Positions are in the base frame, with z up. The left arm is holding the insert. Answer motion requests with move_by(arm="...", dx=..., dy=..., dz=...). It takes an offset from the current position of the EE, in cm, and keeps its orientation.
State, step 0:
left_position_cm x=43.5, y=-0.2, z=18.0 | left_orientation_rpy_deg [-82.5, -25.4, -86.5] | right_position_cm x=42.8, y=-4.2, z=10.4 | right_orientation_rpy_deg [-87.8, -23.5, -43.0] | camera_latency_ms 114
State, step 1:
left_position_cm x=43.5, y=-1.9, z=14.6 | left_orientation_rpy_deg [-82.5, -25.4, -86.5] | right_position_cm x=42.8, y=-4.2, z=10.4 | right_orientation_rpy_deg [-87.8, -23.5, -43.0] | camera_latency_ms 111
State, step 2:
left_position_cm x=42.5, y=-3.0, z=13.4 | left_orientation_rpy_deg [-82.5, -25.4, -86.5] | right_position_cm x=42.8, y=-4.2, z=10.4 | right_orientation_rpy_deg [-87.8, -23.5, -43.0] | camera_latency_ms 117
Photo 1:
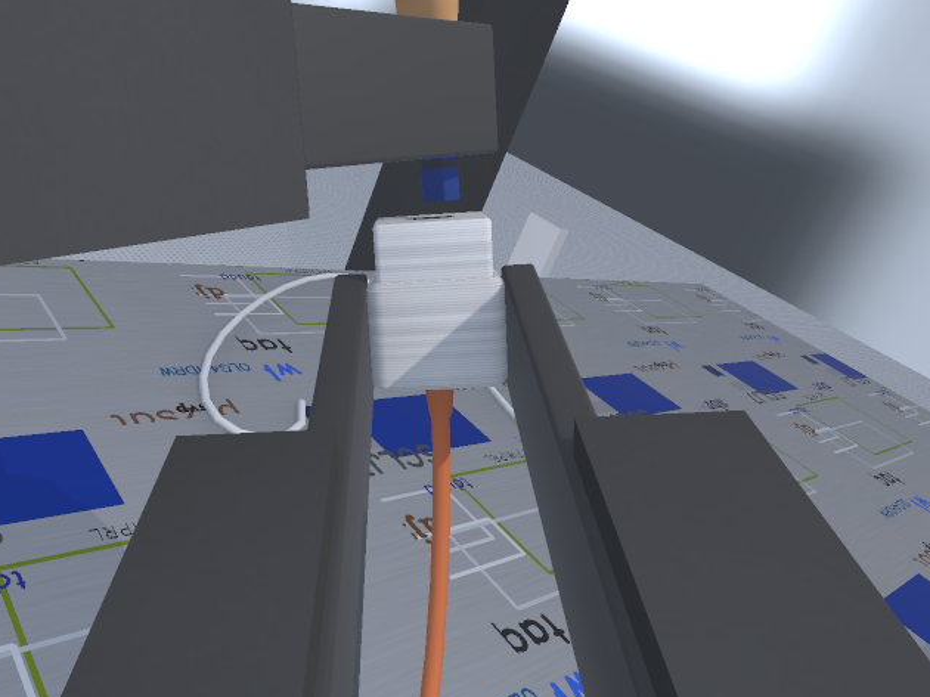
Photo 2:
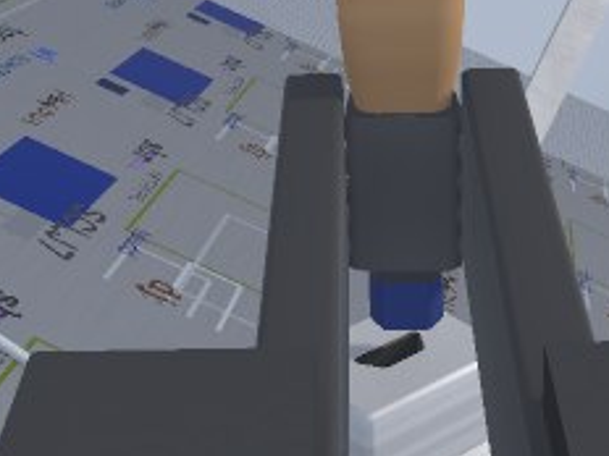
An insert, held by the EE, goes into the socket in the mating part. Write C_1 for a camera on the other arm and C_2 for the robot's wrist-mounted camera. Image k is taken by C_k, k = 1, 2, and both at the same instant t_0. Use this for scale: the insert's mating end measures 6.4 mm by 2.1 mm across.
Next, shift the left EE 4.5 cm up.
move_by(arm="left", dx=0.0, dy=0.0, dz=4.5)

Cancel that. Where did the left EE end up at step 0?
x=43.5, y=-0.2, z=18.0
